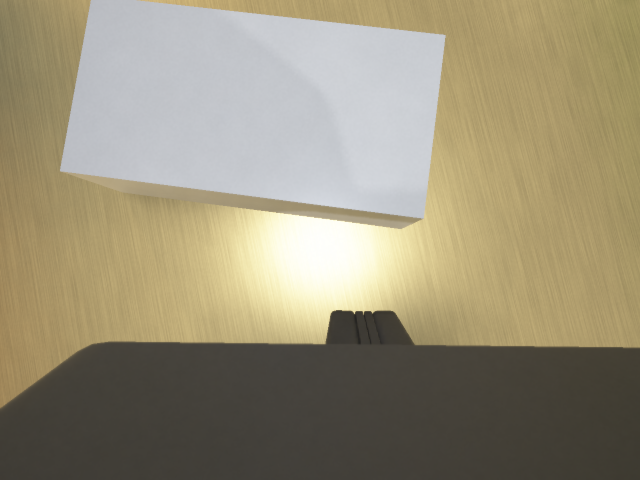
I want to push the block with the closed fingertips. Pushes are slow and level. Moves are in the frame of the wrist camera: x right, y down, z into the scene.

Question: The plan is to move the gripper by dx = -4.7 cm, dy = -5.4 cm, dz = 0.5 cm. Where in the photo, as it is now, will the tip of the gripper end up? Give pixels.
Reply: (215, 157)

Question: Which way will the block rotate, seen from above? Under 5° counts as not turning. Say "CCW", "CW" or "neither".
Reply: CW
